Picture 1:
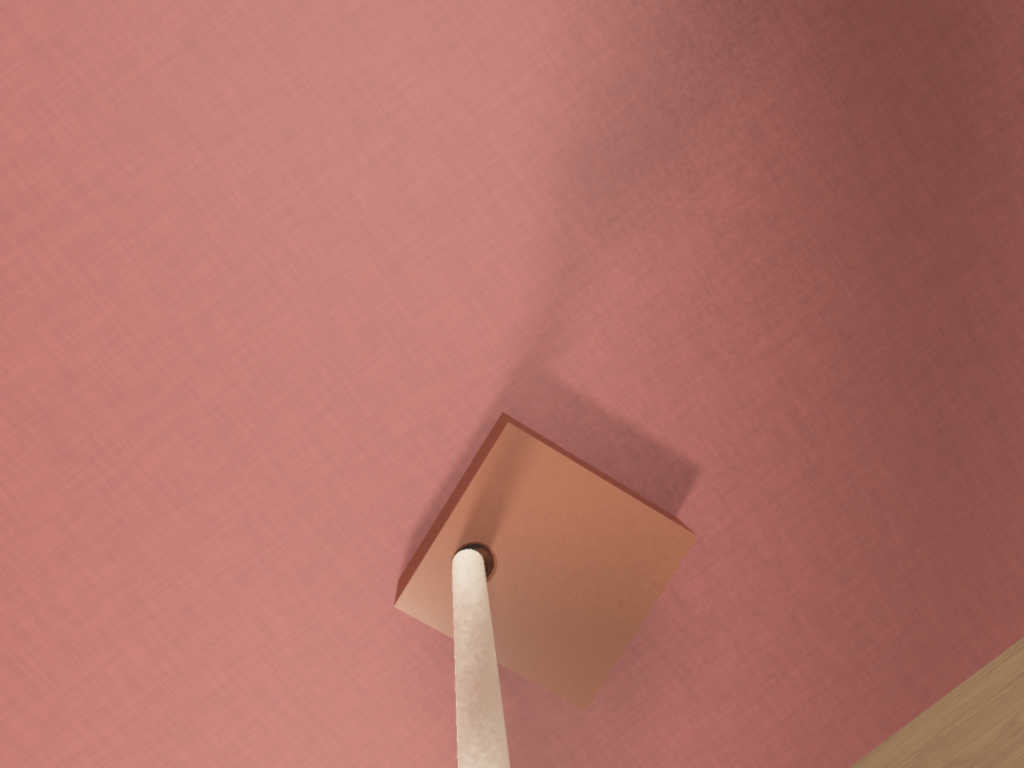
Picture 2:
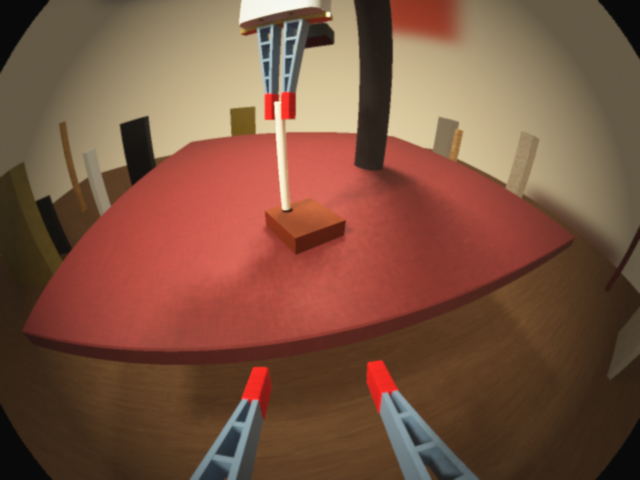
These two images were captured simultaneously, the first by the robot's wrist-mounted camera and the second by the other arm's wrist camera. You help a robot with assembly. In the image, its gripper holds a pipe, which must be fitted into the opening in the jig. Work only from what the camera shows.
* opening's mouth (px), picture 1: (474, 564)
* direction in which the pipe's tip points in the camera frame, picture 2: [-0.02, 0.77, 0.64]
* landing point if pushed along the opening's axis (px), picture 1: (467, 562)

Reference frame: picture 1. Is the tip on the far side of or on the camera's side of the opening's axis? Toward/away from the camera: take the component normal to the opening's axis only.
camera's side

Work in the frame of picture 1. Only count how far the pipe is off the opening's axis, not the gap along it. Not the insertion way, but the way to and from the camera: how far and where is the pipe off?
1.0 mm too close to the camera
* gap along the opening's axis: 1.8 mm
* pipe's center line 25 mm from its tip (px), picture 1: (471, 603)
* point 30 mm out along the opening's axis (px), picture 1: (479, 602)
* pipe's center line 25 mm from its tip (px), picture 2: (284, 190)
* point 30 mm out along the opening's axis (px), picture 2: (287, 187)
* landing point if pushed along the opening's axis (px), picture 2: (286, 209)
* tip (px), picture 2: (286, 208)

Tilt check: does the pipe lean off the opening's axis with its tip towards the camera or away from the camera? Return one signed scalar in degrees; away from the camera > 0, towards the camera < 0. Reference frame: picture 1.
-5.5
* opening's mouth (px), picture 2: (287, 209)
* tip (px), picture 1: (467, 564)
